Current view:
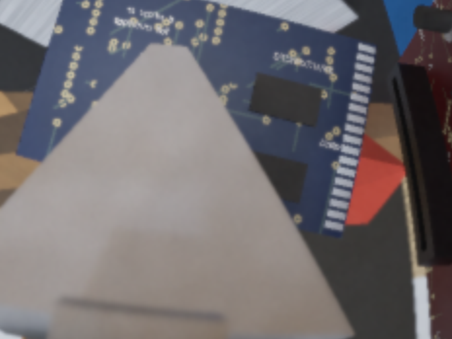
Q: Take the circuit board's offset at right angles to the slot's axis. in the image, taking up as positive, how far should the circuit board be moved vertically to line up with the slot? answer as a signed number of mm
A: -2.5 mm

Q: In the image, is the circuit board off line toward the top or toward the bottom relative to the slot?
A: Toward the top

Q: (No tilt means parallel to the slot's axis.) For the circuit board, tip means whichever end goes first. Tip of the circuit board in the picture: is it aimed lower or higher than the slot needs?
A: lower

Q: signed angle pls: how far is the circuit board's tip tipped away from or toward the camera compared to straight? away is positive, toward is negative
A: -3°

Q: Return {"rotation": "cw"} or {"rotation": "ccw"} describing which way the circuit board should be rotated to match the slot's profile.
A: {"rotation": "ccw"}

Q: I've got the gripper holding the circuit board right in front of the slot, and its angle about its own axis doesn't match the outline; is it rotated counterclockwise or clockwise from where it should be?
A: It's rotated 24° clockwise from where it should be.

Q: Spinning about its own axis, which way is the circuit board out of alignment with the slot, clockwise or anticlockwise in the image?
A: It's out clockwise.

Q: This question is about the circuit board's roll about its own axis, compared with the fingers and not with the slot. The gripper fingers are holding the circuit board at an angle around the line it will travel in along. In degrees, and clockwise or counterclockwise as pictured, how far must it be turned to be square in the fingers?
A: 24 degrees, counterclockwise

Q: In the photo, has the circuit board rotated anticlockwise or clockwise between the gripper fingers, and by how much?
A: It has rotated 24° clockwise between the fingers.
